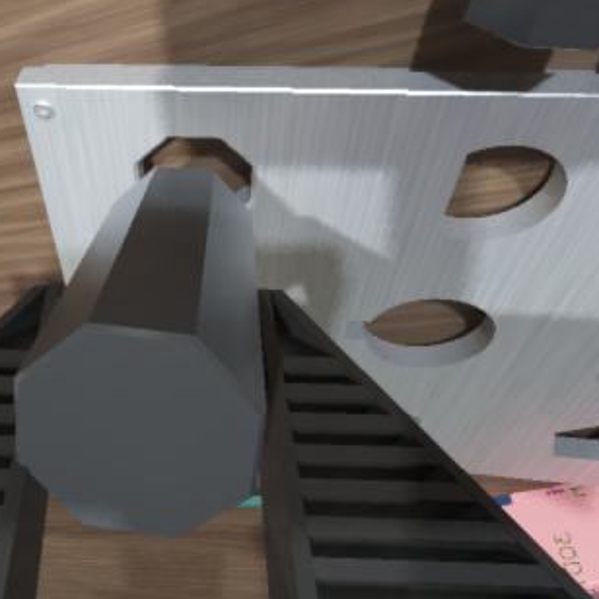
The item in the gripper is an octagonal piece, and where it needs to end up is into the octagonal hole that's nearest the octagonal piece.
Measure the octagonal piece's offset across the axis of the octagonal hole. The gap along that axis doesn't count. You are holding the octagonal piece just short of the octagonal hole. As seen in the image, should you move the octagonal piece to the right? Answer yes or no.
Yes
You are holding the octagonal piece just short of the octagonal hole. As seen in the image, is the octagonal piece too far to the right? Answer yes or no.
No
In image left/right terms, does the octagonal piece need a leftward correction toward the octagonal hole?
No
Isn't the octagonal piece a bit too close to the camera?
Yes
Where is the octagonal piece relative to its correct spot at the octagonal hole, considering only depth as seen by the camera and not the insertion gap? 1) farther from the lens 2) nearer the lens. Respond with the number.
2
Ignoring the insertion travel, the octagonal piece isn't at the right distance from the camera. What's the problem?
It's too close to the camera.
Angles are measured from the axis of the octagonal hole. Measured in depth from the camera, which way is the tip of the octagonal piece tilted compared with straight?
Away from the camera
